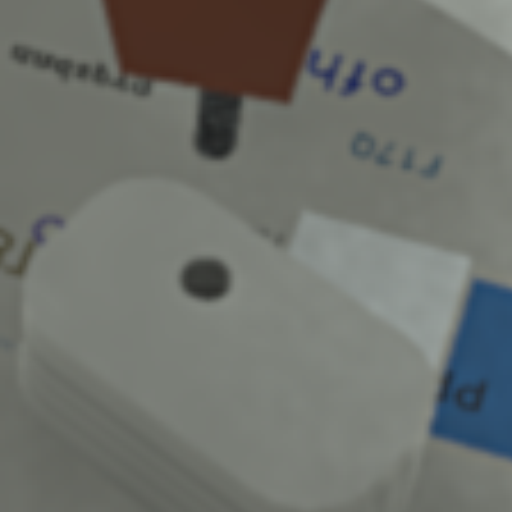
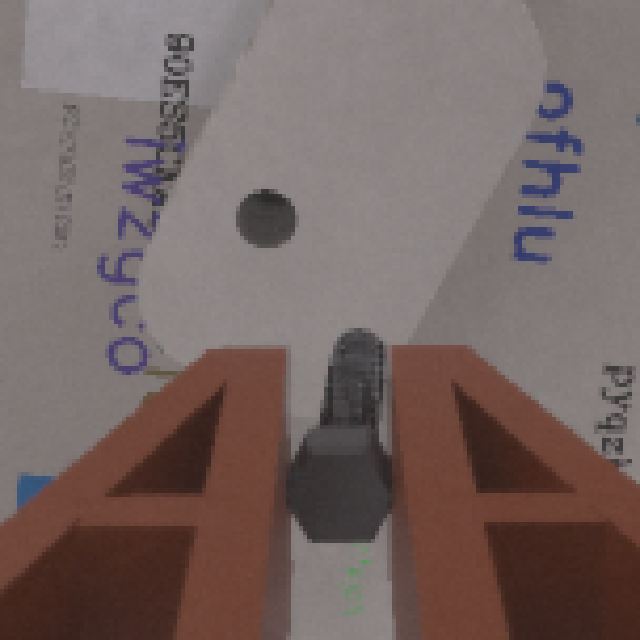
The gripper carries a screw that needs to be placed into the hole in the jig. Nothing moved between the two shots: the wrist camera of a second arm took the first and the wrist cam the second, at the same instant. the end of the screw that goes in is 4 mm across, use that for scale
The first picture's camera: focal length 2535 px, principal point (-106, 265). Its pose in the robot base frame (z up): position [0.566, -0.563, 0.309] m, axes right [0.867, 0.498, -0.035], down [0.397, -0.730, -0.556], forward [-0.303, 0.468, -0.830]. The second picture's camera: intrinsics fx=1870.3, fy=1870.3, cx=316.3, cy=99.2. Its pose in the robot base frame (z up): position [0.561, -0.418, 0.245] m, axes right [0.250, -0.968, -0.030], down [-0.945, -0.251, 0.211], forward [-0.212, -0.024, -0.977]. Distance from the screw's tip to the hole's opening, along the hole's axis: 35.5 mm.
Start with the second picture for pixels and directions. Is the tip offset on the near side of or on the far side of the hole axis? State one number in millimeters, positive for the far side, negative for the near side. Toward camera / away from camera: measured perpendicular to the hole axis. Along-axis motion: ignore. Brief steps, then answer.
The second picture: tip at (359, 353), hole at (266, 219)
The first picture: tip at (214, 144), hole at (206, 278)
Let g be the gap along the axis, d the offset away from the second picture's camera, and s the offset to the right in the second picture
s ≈ 8.6 mm
In the second picture it looks 8.1 mm out along the axis: 0.28 g + 0.96 d - 0.09 s = 8.1
In the first picture it looks 12.5 mm out along the axis: 0.56 g + 0.17 d - 0.81 s = 12.5
Solving: g = 35.1 mm, d = -1.0 mm
So: -1.0

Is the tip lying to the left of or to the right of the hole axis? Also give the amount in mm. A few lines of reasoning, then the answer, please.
Tip at (359, 353), hole at (266, 219)
Gap along the axis ≈ 35.5 mm
Pushed straight in, it lands at (362, 218)
Its miss has a component of 95.4 px right
Scale that way ≈ 11.05 px/mm
Offset = 95.4 / 11.05 = 8.6 mm
So: right, 8.6 mm

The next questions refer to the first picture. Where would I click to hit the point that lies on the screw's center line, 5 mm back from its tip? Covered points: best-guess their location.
(219, 110)

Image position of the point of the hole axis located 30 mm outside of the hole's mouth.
(226, 108)

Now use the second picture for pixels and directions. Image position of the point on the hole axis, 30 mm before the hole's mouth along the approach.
(243, 329)

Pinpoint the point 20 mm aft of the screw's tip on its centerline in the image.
(343, 465)

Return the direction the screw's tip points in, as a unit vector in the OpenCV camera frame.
[0.07, -0.21, 0.98]

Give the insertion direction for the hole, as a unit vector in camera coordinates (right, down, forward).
[0.03, -0.21, 0.98]

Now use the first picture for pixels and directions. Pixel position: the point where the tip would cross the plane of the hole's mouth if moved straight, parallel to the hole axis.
(191, 346)
